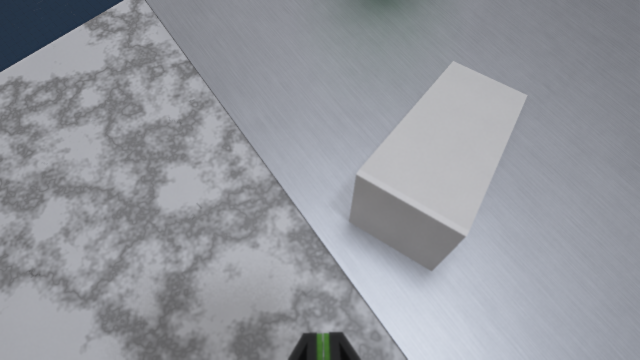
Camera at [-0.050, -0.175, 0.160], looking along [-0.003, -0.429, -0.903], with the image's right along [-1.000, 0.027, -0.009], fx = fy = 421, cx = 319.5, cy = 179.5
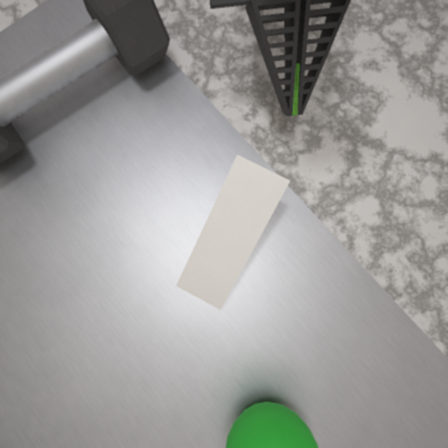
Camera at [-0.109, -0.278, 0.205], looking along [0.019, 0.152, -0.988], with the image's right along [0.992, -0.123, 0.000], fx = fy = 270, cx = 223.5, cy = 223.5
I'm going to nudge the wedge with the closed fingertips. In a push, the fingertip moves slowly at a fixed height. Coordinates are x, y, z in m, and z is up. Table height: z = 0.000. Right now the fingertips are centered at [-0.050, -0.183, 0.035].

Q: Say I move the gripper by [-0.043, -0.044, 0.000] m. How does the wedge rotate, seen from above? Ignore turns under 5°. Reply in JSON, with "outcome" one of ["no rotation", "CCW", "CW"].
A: {"outcome": "CCW"}
